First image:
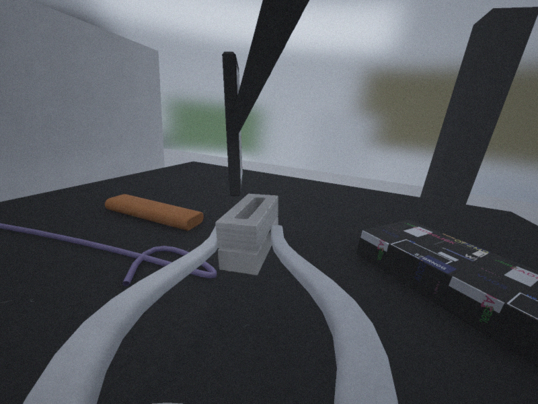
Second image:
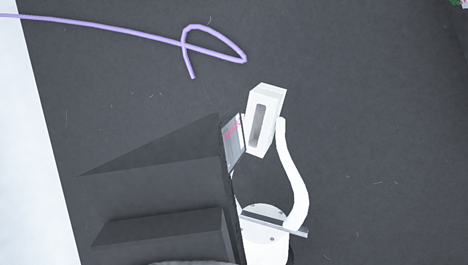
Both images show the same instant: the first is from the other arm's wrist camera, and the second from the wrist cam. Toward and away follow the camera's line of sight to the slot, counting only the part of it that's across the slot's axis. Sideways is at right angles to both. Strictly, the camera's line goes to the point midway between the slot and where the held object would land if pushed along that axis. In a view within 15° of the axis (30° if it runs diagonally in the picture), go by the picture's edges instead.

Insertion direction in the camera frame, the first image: [0.01, 0.95, 0.32]
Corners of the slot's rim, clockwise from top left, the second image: (256, 102), (266, 106), (256, 148), (247, 145)
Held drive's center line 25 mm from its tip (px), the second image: (227, 144)
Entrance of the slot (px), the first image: (251, 206)
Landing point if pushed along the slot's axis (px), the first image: (237, 205)
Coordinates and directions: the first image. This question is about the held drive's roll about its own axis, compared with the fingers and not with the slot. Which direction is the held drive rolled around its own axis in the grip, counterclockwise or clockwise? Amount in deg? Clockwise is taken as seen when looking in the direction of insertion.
0°
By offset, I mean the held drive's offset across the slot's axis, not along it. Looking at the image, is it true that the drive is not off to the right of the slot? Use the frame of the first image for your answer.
Yes
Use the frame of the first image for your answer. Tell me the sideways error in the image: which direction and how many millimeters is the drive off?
Left, 8.6 mm
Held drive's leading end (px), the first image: (236, 187)
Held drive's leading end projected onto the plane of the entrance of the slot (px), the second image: (246, 122)
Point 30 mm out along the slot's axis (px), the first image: (250, 158)
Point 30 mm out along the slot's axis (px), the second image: (242, 143)
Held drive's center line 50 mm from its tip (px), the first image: (233, 100)
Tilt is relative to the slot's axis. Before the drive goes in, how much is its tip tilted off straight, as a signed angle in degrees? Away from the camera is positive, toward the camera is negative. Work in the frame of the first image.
+2°
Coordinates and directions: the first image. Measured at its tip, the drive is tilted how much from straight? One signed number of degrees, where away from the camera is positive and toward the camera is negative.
+2°
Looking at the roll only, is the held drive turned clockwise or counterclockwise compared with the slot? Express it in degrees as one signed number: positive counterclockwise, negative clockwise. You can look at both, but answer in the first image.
18
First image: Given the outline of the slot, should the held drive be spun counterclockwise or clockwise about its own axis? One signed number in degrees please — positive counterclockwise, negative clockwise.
-18
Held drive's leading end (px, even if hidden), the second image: (240, 128)
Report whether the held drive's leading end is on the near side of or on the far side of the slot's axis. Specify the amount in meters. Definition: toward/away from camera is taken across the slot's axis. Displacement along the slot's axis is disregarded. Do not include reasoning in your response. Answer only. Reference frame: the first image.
Far side, 0.0037 m
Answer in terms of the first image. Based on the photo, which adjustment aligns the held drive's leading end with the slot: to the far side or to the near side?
Near side
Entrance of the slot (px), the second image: (256, 127)
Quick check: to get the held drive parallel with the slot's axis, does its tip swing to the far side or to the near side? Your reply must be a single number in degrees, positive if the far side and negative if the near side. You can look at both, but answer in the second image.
1
